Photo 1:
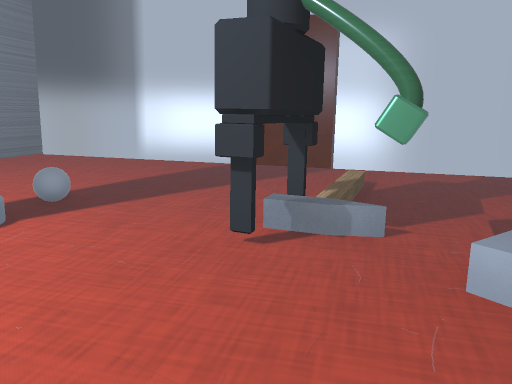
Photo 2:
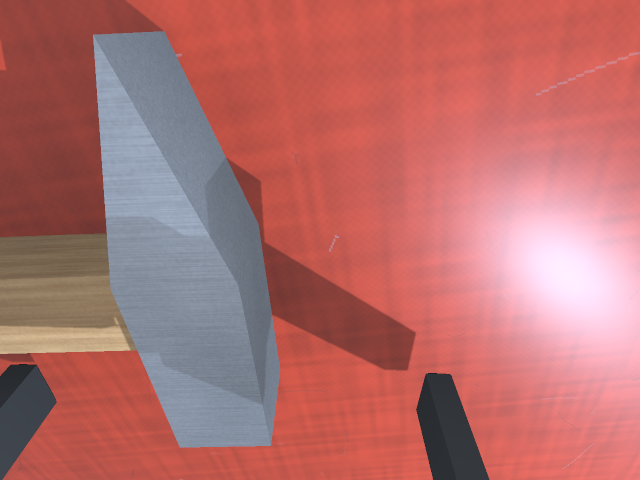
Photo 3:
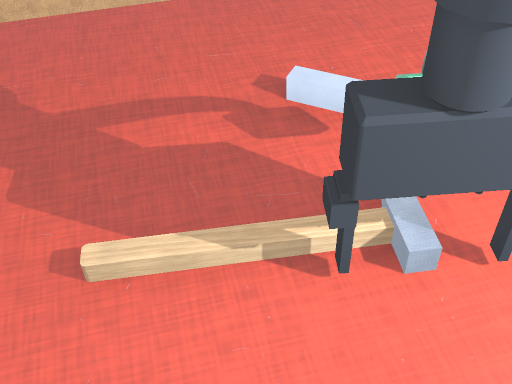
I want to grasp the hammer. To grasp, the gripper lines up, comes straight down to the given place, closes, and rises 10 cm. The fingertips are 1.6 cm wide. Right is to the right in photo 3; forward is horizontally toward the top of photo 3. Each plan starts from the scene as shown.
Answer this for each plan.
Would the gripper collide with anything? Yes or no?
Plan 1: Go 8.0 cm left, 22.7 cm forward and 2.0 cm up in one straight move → Yes
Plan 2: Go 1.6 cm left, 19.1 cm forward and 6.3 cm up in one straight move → Yes
